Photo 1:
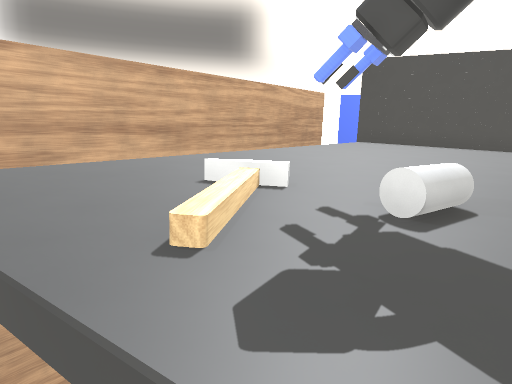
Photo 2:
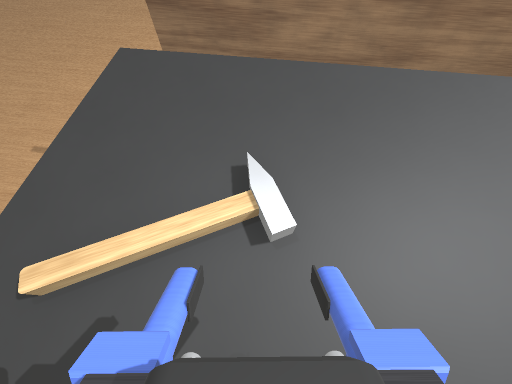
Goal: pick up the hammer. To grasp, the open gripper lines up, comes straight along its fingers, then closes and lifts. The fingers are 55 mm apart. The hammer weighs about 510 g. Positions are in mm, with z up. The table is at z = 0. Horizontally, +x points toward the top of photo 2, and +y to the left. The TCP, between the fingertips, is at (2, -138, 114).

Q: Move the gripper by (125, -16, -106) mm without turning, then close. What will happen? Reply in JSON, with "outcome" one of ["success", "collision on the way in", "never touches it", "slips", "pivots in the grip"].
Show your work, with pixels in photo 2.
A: Open fingertips: (246, 178) and (291, 178)
Their height above the table: 8 mm
Way in: clear.
The fingers overlap it by 31 mm from their tips.
Width at the pads: 27 mm
Once gripped, the pads press on it about 5° from head-on.
Weight: about 510 g
Center of mass: (253, 204)
The pads can hold that.
Answer: {"outcome": "success"}

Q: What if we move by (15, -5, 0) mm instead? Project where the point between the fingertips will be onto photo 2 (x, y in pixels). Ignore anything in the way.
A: (267, 243)

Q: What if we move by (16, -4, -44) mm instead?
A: (261, 259)
